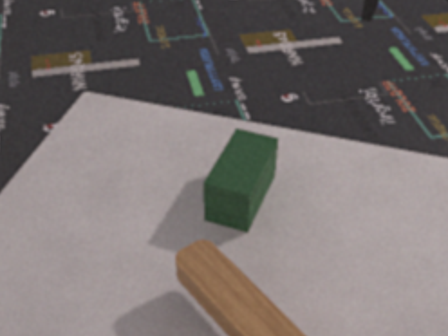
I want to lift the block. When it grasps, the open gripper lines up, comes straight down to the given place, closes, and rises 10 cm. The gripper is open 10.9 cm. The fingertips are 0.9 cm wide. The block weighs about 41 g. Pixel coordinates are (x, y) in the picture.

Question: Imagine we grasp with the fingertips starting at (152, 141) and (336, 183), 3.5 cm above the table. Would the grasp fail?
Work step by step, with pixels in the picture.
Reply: Way in: clear.
Between the pads: nothing. They close 0.5 cm short of it.
Answer: Yes.
